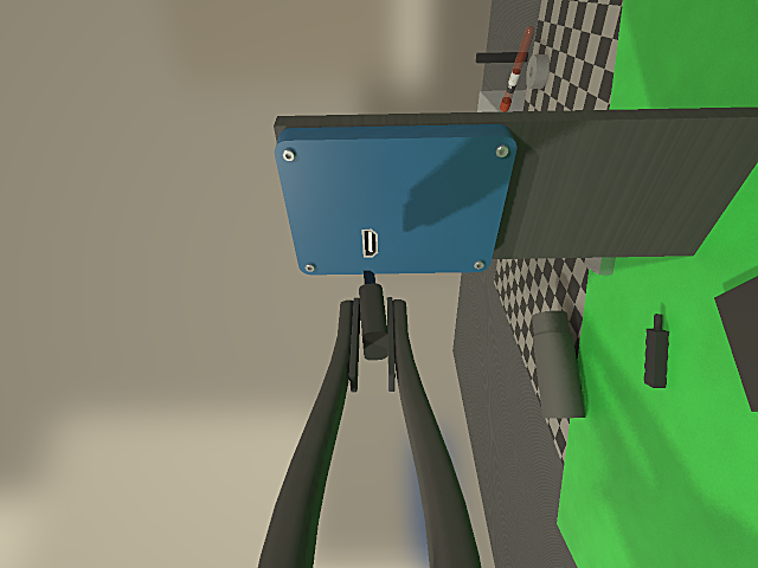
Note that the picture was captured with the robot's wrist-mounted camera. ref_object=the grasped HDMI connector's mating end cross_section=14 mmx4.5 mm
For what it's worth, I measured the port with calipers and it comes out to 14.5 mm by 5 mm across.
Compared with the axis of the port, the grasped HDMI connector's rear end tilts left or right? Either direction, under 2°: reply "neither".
right
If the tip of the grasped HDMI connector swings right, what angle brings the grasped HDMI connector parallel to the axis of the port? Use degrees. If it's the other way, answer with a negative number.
5
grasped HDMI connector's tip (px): [369, 282]
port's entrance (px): [370, 243]
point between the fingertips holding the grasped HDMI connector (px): [373, 305]
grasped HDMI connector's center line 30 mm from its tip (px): [375, 340]
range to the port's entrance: 19.2 cm
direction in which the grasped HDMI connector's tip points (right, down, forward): [-0.09, -0.72, 0.69]
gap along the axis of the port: 24 mm
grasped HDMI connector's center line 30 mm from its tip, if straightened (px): [368, 341]
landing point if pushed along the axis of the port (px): [370, 243]
